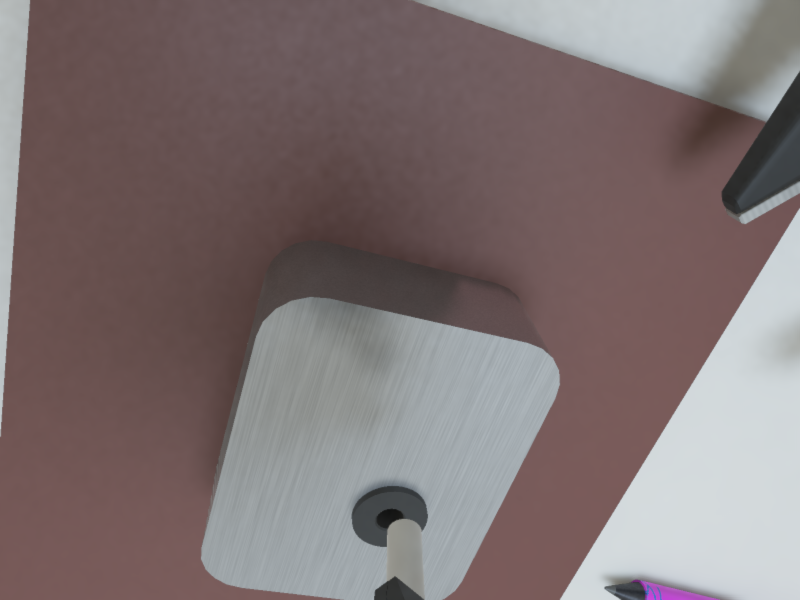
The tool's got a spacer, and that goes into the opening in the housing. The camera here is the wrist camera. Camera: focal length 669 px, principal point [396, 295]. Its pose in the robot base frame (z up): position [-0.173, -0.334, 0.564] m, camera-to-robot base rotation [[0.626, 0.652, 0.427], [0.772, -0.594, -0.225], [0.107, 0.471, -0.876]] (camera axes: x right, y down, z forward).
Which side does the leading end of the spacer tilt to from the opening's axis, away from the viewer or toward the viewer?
Away
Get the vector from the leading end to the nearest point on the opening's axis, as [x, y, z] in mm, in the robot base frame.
[19.5, -15.9, 0.0]
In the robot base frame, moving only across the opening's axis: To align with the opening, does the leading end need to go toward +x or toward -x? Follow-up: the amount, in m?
+x, 0.0195 m
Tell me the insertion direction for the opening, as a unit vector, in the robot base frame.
[0.00, 0.00, -1.00]
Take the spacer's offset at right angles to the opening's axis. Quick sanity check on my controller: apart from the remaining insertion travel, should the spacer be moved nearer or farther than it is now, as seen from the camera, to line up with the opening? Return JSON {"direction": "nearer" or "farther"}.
{"direction": "farther"}
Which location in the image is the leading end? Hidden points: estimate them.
[404, 532]
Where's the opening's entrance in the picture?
[390, 520]
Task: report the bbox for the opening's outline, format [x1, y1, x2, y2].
[376, 510, 403, 530]
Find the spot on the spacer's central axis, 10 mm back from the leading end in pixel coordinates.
[405, 574]
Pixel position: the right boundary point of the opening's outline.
[403, 518]
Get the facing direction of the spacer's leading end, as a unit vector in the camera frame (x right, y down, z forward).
[0.00, -0.37, 0.93]
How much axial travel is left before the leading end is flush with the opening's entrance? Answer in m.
0.0267 m
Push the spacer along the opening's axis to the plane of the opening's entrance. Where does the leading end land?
[389, 436]
